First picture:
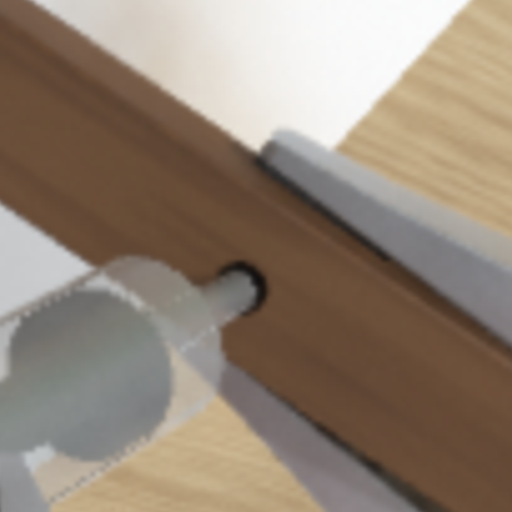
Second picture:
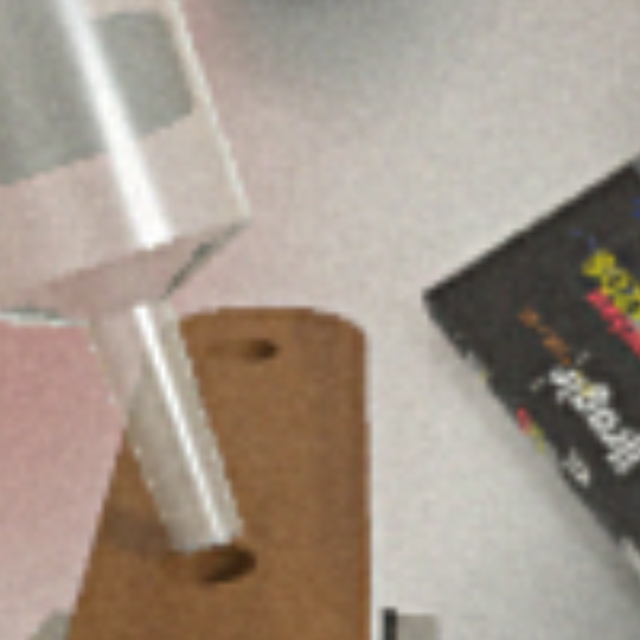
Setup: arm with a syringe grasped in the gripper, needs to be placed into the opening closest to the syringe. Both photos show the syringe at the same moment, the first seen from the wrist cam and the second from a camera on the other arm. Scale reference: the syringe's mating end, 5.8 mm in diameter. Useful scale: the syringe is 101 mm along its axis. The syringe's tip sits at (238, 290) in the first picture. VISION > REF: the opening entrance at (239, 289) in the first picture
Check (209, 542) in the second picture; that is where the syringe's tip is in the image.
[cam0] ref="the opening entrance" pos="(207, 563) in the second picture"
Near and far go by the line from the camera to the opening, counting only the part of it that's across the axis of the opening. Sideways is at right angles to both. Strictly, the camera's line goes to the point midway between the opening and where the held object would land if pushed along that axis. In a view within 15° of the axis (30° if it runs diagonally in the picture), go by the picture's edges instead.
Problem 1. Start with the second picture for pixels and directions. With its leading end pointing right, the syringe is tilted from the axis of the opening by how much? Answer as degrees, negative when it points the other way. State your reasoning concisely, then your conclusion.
Leading end at (209, 542)
30 mm back along its center line: (51, 104)
If it were straight, that would be at (185, 87)
The difference has a component of 139.3 px left
At about 16.15 px/mm, that's 139.3 / 16.15 = 8.6 mm
Its back end leans asin(8.6 / 30) = 17° that way, so its leading end points right
So: 17
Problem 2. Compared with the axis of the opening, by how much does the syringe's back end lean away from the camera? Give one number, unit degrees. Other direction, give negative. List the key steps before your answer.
If it were straight, the syringe would be seen about 66° from end-on
It's seen about 86° from end-on
Its back end leans 86 - 66 = 20° farther from the camera, so its leading end points closer to the camera
So: 20
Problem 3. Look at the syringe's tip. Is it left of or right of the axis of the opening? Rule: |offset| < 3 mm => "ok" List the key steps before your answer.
Leading end at (209, 542), opening at (207, 563)
Gap along the axis ≈ 1.5 mm
Pushed straight in, it lands at (210, 562)
Its miss has a component of 3.1 px right
Scale that way ≈ 14.97 px/mm
Offset = 3.1 / 14.97 = 0.2 mm
So: ok
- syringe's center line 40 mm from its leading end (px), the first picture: (30, 407)
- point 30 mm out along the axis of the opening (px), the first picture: (203, 358)
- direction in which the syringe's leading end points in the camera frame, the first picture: [0.66, -0.38, 0.65]
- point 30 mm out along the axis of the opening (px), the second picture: (182, 112)
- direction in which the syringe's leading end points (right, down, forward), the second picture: [0.32, 0.93, 0.16]
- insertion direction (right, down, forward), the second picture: [0.00, 0.89, 0.46]
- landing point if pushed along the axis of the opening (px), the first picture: (239, 287)
